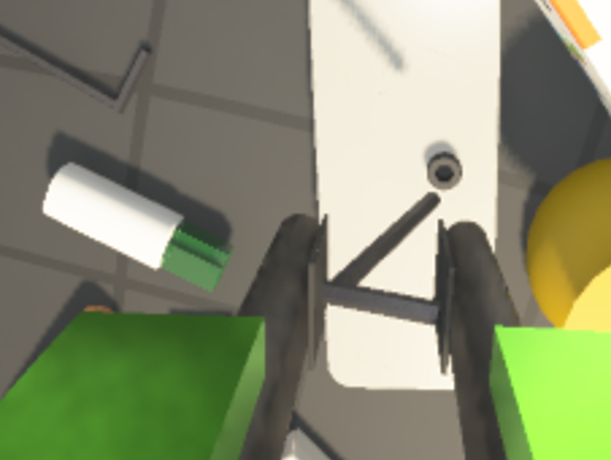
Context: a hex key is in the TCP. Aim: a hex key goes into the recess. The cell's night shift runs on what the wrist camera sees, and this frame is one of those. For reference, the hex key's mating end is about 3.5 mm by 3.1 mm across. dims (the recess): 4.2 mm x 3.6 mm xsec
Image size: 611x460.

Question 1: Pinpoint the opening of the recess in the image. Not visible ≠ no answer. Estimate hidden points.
(444, 173)

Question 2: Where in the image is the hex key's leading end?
(433, 199)

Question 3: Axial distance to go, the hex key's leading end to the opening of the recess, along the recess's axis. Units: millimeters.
26.1 mm

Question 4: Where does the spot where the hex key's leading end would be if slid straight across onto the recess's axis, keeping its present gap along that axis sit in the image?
(441, 209)

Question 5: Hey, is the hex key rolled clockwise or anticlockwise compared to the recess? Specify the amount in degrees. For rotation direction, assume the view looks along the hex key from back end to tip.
Unclear from this view: probably between 22° clockwise and 20° anticlockwise. I'd look again from closer, or from another side.

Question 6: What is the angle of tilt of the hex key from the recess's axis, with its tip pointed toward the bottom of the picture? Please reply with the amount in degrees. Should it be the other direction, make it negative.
-1

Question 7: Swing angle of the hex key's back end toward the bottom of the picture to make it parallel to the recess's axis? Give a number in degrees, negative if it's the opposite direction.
-1

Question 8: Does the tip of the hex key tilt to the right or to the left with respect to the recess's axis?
right

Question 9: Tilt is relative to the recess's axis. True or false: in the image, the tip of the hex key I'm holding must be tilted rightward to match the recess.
False

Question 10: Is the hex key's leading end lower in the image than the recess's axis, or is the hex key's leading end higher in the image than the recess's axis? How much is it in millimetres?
higher, 2.0 mm

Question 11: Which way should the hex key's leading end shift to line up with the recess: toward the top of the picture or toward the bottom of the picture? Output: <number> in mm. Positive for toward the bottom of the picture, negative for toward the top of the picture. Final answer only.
2.0
